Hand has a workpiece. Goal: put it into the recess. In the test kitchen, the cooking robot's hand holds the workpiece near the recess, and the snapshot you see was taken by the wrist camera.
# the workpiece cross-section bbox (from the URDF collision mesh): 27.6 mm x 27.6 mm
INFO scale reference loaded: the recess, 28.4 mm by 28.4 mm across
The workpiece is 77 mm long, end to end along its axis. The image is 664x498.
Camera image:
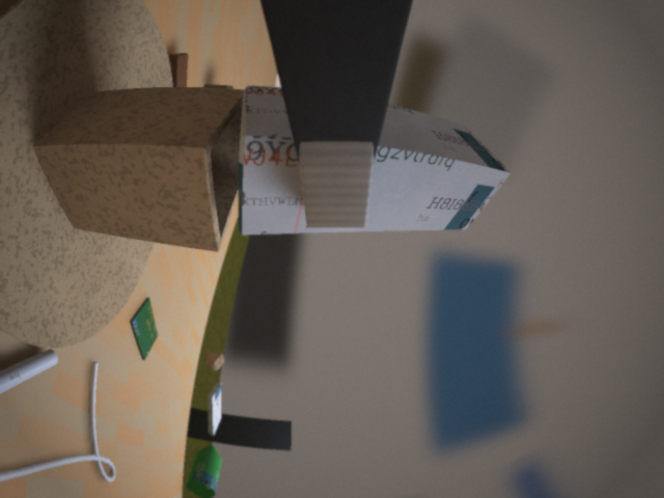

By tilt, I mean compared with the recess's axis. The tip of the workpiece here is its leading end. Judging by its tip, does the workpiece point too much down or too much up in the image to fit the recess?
down
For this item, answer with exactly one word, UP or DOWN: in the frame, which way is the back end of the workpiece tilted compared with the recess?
UP
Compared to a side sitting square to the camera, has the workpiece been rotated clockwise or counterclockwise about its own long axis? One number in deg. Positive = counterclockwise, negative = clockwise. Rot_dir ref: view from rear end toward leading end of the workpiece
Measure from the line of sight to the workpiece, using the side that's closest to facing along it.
34
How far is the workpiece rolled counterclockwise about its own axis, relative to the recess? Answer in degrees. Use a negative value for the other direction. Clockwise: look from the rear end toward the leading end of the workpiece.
0
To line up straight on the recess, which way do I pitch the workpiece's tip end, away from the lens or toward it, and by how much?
Away from the lens, 12°
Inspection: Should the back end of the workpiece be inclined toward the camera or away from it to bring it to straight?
The back end should be inclined 12° toward the camera.
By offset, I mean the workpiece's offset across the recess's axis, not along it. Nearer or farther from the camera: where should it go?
farther
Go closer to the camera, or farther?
Farther.
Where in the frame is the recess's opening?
[230, 167]
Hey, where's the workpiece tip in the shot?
[239, 156]
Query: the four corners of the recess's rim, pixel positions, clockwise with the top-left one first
[244, 100], [242, 176], [220, 239], [210, 152]
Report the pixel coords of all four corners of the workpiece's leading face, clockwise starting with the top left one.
[243, 89], [238, 229], [238, 167], [240, 137]
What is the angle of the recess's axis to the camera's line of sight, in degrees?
76°
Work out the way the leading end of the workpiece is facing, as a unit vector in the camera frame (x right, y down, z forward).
[-0.93, 0.04, -0.36]
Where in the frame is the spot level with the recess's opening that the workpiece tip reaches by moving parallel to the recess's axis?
[225, 154]
